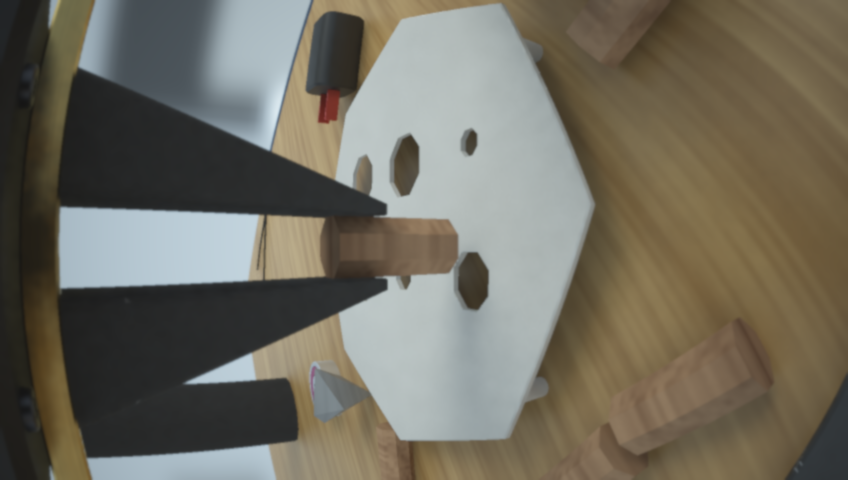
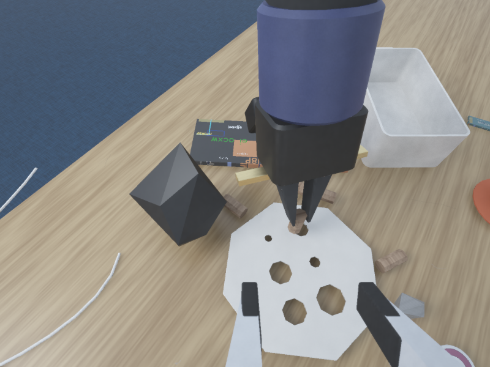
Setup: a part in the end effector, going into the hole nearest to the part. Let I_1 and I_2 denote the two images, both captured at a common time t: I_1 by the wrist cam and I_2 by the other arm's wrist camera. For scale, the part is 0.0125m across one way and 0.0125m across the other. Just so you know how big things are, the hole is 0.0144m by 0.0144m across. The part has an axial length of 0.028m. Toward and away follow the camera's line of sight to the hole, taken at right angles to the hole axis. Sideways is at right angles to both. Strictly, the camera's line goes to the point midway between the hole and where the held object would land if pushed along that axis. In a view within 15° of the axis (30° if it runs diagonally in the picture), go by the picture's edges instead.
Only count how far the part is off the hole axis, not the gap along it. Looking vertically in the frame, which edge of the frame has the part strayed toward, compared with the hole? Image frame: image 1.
The top edge

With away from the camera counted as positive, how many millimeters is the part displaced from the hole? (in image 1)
-0.7 mm

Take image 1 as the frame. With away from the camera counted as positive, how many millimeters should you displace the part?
0.7 mm
